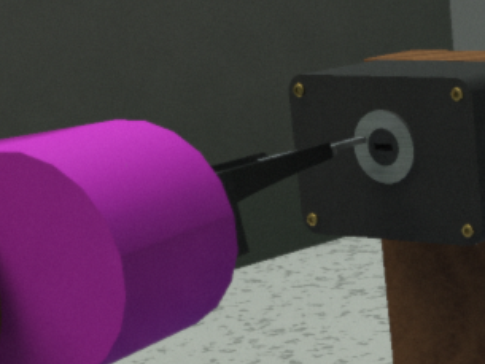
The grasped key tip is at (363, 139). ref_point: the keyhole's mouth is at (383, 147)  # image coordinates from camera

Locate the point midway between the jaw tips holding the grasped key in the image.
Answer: (297, 154)

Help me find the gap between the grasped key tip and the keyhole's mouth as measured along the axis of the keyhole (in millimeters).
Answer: 3.2

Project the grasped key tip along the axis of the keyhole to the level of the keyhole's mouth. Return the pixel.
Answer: (368, 137)

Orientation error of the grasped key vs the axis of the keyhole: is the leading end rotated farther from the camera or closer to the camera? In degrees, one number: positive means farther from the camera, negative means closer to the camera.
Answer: 2

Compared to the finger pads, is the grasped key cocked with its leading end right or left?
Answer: right

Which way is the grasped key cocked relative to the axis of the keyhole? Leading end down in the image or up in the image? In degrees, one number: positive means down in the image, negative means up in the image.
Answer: -1

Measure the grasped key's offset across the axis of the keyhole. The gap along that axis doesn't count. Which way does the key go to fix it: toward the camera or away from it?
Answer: Toward the camera, 5.0 mm.

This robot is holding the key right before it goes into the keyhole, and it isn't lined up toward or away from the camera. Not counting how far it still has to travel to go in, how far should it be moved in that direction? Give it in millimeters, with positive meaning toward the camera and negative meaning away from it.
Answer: +5.0 mm

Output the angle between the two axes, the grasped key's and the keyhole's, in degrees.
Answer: 2

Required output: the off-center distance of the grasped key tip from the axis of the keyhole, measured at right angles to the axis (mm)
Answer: 6.7
